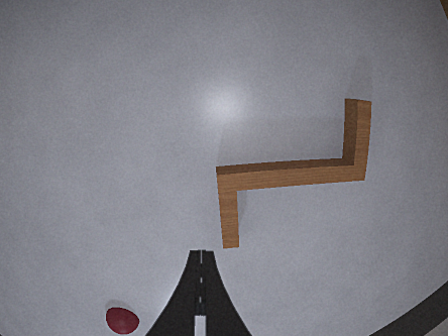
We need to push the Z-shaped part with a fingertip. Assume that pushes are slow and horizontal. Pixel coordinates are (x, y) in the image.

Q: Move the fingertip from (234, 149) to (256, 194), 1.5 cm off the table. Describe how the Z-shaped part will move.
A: It slides, and turns counterclockwise by about 15° (seen from above).
